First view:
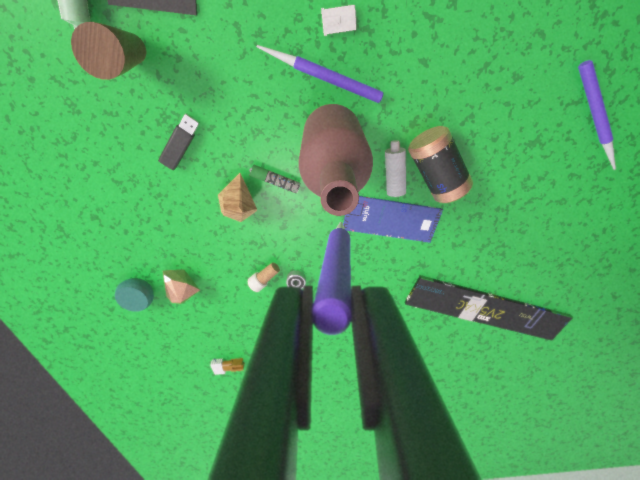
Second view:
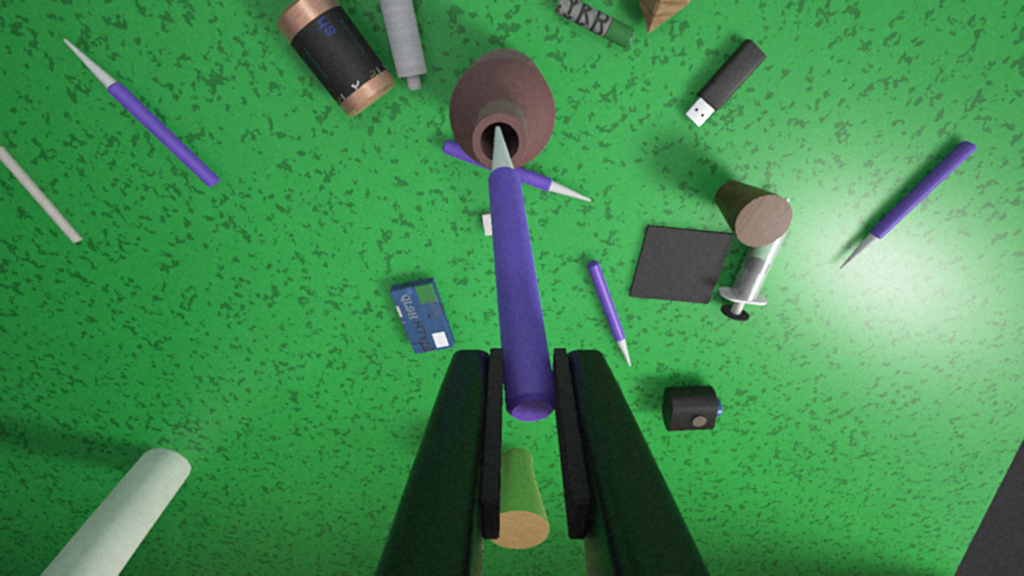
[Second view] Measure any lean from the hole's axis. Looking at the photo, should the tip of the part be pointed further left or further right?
It should be pointed further right.
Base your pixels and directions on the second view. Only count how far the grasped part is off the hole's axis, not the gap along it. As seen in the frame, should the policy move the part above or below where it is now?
Below
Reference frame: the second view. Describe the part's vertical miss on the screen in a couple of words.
Too far up
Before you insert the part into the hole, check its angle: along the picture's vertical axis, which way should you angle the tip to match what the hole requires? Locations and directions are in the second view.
Down
